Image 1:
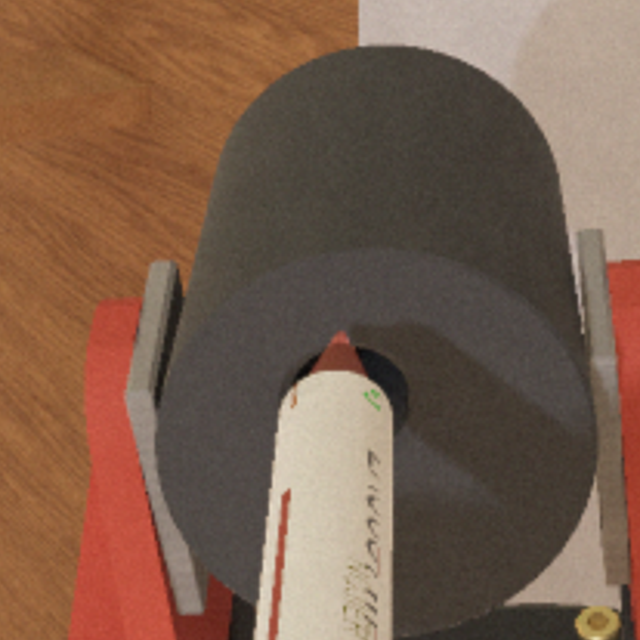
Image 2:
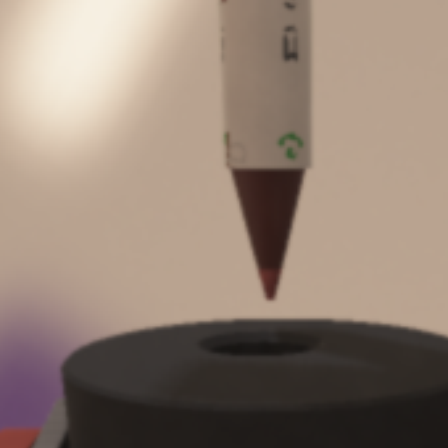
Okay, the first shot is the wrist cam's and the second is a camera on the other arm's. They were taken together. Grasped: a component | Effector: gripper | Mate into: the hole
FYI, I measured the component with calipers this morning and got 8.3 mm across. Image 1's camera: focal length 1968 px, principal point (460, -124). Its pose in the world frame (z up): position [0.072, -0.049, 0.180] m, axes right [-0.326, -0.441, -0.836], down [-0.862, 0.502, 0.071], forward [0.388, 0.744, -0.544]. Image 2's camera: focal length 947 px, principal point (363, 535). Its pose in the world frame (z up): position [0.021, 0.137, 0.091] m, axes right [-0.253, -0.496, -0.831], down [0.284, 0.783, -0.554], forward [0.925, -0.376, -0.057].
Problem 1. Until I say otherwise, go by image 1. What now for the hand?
Shift the component 1 mm to the right and 8 mm further from the camera. Then slide it straight in.
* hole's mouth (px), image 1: (349, 406)
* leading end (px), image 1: (340, 336)
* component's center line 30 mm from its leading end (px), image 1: (327, 573)
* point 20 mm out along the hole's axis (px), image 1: (339, 557)
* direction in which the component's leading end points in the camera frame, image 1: [-0.03, -0.28, 0.96]
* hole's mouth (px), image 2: (260, 343)
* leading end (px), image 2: (270, 300)
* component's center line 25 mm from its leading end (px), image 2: (265, 11)
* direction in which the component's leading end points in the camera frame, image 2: [-0.02, 0.92, 0.38]
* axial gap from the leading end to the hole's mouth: 3 mm
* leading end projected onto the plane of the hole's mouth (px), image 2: (271, 327)
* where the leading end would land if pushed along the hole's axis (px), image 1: (342, 319)
